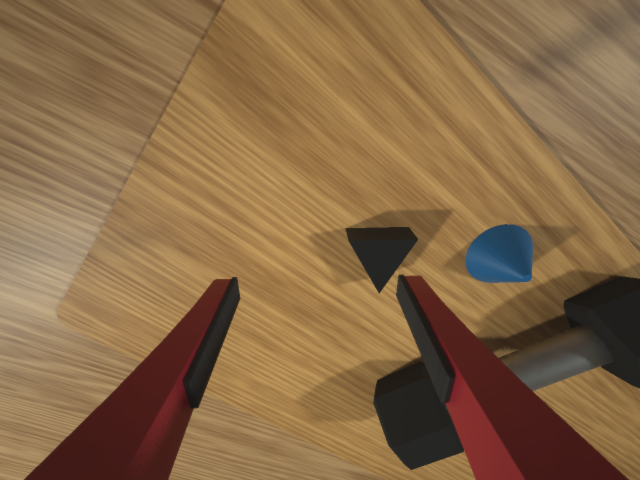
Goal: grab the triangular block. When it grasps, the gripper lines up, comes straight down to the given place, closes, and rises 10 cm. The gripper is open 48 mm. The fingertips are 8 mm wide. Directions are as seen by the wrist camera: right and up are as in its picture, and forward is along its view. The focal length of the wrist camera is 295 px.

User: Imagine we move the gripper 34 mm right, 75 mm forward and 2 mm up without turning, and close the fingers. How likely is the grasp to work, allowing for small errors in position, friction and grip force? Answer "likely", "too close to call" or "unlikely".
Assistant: unlikely

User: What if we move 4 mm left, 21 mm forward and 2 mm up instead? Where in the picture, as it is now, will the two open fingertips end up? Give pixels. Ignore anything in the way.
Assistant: (244, 271) and (372, 269)

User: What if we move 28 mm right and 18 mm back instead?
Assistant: (334, 299) and (530, 295)

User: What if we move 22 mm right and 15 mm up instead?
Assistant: (310, 236) and (468, 234)

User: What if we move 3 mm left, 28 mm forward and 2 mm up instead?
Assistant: (249, 270) and (370, 268)
